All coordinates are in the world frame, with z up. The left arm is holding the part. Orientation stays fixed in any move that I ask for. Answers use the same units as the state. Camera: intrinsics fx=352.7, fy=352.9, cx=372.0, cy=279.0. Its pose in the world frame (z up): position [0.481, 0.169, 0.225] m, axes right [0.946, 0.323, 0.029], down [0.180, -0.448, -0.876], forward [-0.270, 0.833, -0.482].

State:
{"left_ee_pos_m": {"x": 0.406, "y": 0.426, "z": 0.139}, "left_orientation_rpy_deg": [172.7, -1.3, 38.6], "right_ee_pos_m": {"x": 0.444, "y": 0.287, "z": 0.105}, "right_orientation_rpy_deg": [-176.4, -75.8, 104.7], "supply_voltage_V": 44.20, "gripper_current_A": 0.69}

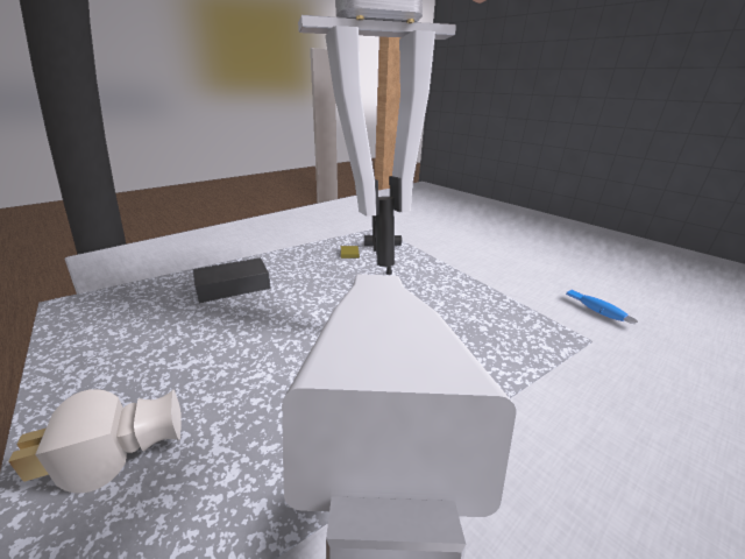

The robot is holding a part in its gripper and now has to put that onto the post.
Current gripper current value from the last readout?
0.69 A
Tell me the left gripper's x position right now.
0.406 m
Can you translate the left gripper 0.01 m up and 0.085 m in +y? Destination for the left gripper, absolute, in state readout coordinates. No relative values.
{"x": 0.406, "y": 0.511, "z": 0.149}
